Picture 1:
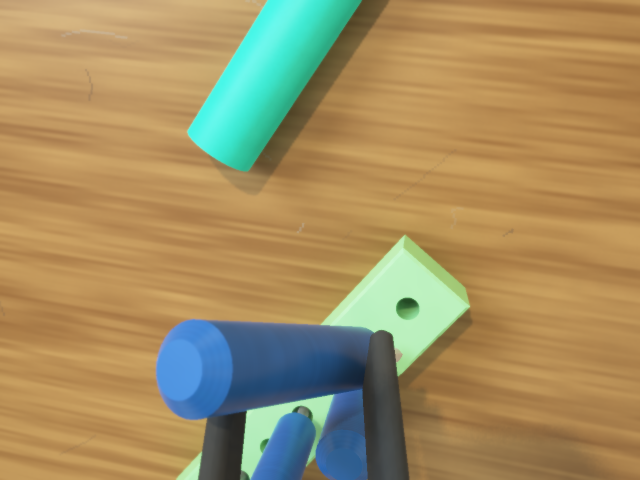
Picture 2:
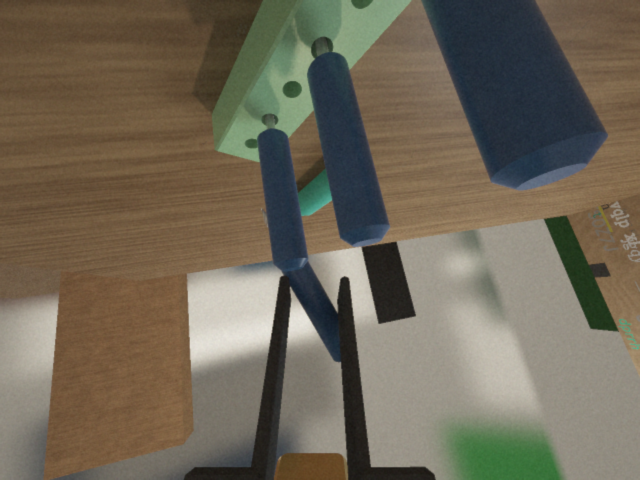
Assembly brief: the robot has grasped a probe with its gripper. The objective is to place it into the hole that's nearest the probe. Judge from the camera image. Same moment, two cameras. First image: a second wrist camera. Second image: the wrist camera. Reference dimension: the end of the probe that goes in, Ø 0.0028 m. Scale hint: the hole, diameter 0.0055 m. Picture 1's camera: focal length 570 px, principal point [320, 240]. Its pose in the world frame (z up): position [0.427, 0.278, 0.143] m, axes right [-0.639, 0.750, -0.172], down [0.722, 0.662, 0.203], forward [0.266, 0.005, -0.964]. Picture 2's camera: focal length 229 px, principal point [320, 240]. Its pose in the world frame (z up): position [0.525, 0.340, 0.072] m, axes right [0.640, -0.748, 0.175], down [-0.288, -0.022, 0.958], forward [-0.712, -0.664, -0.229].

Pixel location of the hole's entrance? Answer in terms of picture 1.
[407, 308]
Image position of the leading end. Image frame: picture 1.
[401, 354]
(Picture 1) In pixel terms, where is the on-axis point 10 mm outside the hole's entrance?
[406, 323]
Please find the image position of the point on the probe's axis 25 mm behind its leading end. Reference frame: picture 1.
[343, 358]
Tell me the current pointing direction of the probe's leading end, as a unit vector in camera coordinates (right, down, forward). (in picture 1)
[0.48, 0.15, 0.87]
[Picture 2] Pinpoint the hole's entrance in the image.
[252, 143]
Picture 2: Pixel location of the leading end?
[261, 208]
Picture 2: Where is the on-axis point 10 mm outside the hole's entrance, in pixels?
[255, 168]
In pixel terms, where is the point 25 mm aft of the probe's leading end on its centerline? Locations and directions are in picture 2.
[298, 272]
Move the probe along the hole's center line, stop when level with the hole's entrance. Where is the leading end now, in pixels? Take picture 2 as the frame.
[253, 142]
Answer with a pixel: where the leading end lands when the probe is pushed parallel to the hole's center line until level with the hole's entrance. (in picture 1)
[405, 310]
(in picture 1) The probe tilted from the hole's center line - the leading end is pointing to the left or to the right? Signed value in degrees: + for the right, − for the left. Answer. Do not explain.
20
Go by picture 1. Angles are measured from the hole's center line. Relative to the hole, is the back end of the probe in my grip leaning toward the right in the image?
No
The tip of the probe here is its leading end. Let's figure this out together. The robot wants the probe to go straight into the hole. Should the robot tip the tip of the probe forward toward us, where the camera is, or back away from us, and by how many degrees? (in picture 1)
Forward toward us, 19 degrees.
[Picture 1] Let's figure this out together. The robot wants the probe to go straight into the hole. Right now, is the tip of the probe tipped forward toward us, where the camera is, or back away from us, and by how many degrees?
Back away from us, 19 degrees.
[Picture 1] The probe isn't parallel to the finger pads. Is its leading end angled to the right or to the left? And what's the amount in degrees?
right, 30°
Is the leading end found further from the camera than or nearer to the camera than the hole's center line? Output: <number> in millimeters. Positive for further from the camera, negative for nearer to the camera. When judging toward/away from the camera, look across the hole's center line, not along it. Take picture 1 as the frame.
0.6
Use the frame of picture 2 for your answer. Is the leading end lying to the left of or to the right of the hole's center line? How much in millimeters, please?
right, 0.3 mm
